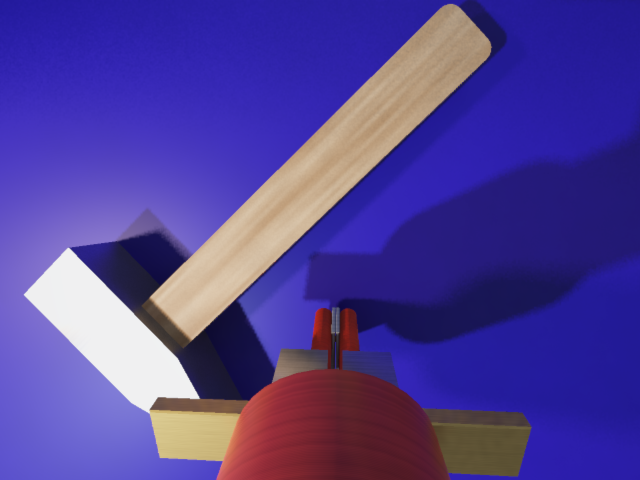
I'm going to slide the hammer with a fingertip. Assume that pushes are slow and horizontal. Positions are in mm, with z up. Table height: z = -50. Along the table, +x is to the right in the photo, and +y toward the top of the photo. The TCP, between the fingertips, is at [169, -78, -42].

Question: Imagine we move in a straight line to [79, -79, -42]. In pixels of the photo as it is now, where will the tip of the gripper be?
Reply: [157, 324]

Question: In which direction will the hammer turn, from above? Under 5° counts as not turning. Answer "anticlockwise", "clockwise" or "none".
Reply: none
